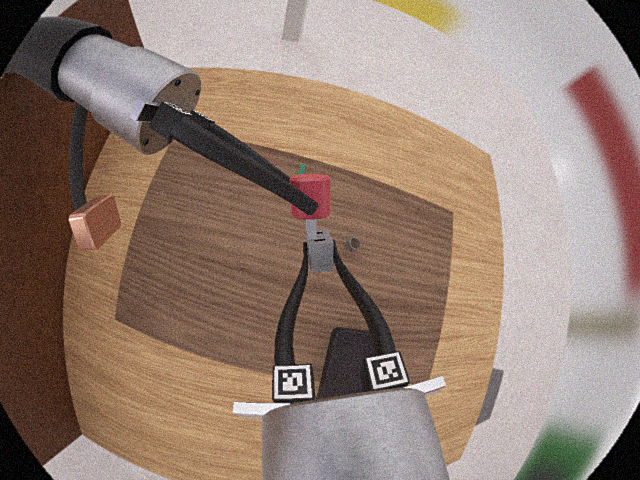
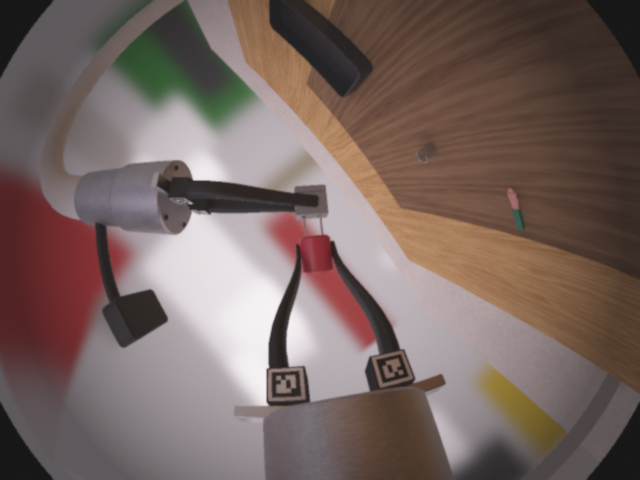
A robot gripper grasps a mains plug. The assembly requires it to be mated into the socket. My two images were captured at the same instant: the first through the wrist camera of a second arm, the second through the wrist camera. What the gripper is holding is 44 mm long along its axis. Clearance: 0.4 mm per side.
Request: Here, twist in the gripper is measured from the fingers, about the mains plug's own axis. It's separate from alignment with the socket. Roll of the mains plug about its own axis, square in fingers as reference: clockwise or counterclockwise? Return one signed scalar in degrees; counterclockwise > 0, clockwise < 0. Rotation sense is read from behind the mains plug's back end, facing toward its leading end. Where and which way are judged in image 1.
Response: 0
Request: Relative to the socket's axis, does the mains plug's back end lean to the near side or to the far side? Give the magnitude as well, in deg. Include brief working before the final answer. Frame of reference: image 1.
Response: If it were straight, the mains plug would be seen about 65° from end-on
It's seen about 67° from end-on
Its back end leans 67 - 65 = 2° to the far side, so its leading end points to the near side
Final answer: far side, 2 degrees
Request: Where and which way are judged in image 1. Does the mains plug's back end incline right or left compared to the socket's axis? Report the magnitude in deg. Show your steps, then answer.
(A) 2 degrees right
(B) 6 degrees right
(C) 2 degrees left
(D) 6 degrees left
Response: Leading end at (311, 236)
30 mm back along its center line: (310, 196)
If it were straight, that would be at (308, 196)
The difference has a component of 1.9 px right
At about 1.45 px/mm, that's 1.9 / 1.45 = 1.3 mm
Its back end leans asin(1.3 / 30) = 2° that way, so its leading end points left
Final answer: A
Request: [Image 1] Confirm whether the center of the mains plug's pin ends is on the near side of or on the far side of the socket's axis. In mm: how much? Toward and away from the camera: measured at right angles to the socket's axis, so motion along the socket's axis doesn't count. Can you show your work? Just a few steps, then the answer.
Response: Image 1: leading end at (311, 236), socket at (318, 236)
Image 2: leading end at (312, 216), socket at (311, 216)
Let g be the gap along the axis, d the offset away from image 1's camera, and s the offset to the right in image 1
s ≈ -5.4 mm
In image 1 it looks 0.5 mm out along the axis: 0.91 g + 0.42 d + 0.01 s = 0.5
In image 2 it looks 0.1 mm across the axis (right is positive): 0.99 d - 0.13 s = 0.1
Solving: g = 0.9 mm, d = -0.6 mm
Final answer: near side, 0.6 mm
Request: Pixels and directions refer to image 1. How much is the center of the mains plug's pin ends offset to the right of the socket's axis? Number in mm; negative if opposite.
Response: -5.4
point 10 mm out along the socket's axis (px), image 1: (317, 223)
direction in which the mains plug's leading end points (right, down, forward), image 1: [0.01, 0.91, 0.40]
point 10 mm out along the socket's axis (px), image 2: (312, 228)
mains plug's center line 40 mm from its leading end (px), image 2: (317, 267)
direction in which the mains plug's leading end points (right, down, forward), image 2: [-0.11, -0.99, 0.06]
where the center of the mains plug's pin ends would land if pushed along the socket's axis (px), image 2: (311, 214)
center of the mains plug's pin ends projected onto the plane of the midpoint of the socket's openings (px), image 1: (311, 237)
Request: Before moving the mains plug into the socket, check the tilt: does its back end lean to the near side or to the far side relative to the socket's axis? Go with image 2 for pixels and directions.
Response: far side
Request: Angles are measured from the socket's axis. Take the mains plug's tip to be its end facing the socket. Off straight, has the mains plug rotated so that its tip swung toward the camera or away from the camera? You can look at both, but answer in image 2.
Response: Toward the camera
